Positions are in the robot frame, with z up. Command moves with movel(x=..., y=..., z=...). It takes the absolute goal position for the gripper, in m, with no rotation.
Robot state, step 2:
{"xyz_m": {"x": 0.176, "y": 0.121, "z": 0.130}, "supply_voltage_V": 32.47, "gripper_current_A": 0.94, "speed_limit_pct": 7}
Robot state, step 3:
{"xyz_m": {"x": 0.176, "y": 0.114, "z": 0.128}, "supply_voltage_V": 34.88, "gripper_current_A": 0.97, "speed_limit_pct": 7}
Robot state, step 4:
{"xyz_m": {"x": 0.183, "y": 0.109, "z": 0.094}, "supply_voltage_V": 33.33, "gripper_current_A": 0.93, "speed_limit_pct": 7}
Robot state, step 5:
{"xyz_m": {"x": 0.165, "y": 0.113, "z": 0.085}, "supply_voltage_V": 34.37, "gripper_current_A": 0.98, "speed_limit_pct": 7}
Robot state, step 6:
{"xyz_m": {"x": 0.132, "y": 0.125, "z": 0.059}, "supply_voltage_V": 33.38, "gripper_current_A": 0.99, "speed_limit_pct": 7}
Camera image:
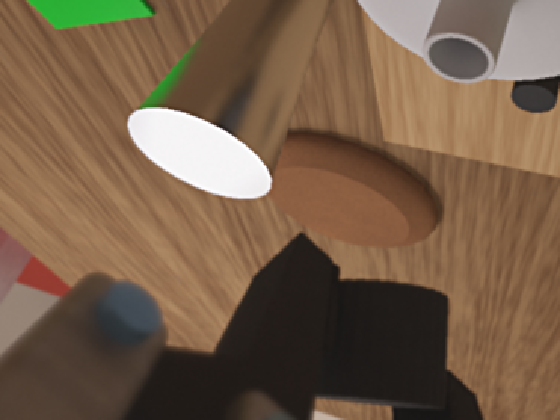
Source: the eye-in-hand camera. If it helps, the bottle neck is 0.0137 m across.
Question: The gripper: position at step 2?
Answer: {"x": 0.176, "y": 0.121, "z": 0.130}

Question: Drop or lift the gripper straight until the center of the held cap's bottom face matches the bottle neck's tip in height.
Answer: movel(x=0.132, y=0.125, z=0.013)
